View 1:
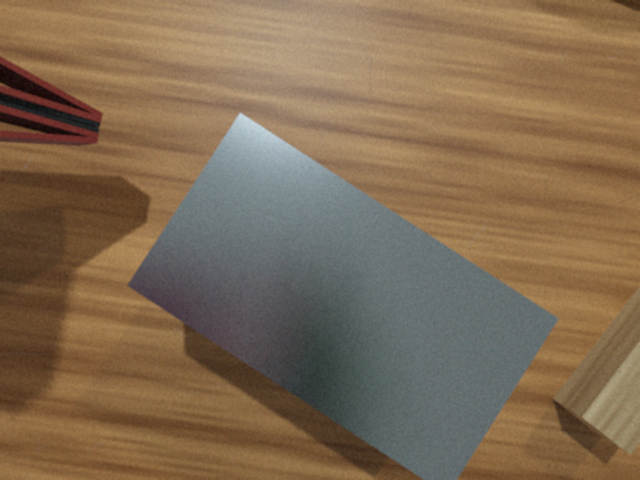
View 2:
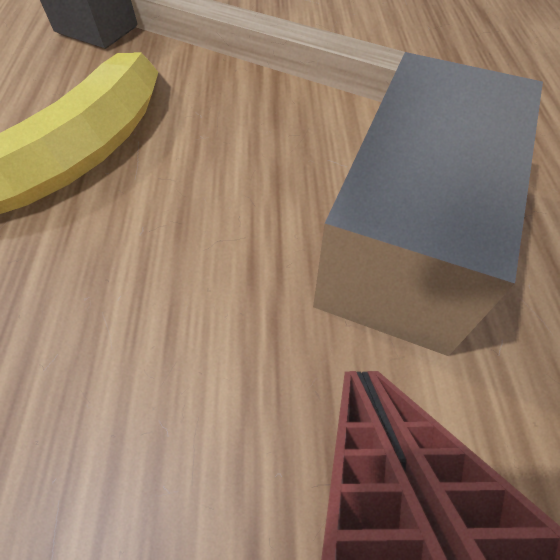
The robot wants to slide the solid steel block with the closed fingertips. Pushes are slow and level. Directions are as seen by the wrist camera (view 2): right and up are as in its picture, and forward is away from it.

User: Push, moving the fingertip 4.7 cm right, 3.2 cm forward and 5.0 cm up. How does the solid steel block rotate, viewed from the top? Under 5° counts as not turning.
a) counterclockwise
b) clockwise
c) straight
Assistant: a

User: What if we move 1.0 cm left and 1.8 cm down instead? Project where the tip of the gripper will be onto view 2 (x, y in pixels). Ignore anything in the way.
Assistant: [327, 457]

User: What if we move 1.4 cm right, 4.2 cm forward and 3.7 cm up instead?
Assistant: [374, 277]
